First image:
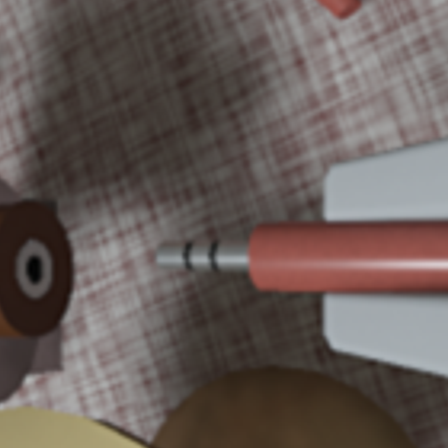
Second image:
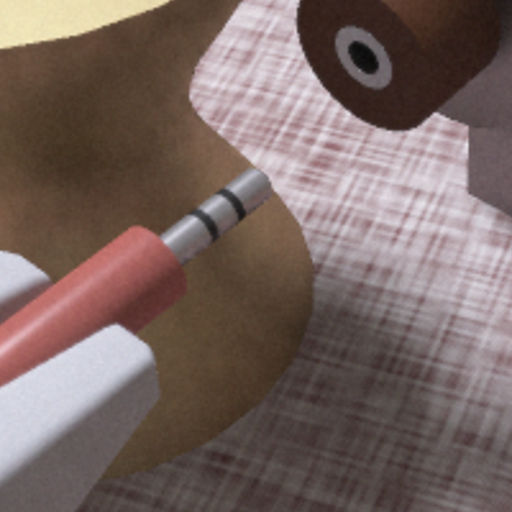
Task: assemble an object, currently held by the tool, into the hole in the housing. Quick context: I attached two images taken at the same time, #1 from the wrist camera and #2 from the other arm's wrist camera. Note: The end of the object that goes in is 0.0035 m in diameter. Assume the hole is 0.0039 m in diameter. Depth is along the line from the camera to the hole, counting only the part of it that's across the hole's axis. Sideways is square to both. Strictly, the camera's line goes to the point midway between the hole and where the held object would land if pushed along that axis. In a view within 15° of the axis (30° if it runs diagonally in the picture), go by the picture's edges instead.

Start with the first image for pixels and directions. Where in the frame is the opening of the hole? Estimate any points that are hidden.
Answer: (34, 269)
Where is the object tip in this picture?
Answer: (160, 256)
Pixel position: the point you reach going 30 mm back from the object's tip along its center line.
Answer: (394, 256)
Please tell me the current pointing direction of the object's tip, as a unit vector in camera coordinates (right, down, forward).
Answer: [-0.84, 0.00, 0.55]
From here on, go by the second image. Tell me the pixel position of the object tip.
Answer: (262, 180)
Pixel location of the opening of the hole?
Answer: (363, 57)
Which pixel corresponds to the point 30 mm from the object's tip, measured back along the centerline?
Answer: (21, 366)
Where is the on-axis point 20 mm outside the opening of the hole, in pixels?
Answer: (229, 167)
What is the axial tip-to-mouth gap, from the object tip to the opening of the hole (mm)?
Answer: 17 mm
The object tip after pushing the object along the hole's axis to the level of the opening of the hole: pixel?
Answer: (371, 88)
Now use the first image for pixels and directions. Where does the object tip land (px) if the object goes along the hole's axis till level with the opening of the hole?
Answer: (51, 261)
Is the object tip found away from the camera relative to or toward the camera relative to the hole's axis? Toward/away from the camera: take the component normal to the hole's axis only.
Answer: Away
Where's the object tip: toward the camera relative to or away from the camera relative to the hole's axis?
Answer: Away
